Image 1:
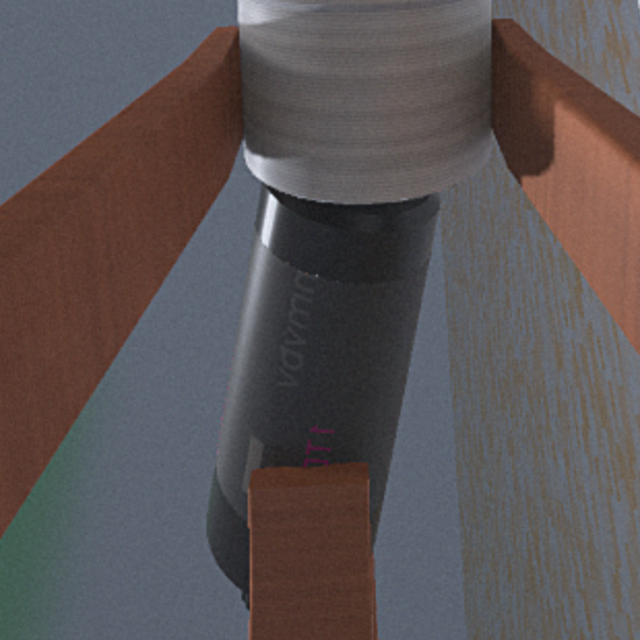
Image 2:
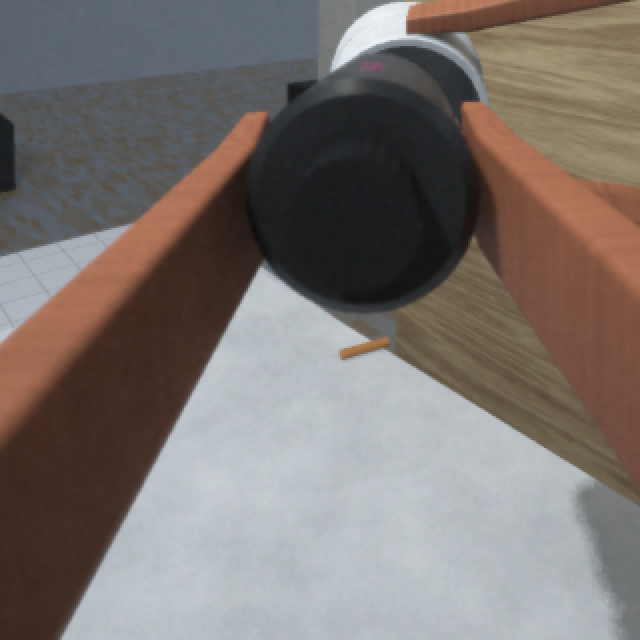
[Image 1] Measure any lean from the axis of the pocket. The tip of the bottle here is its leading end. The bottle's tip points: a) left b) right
b
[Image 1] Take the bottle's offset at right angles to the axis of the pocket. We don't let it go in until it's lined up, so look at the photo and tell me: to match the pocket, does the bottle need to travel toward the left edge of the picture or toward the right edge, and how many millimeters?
Toward the right edge, 2.7 mm
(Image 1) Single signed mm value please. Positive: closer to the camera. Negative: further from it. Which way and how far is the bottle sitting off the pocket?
-6.1
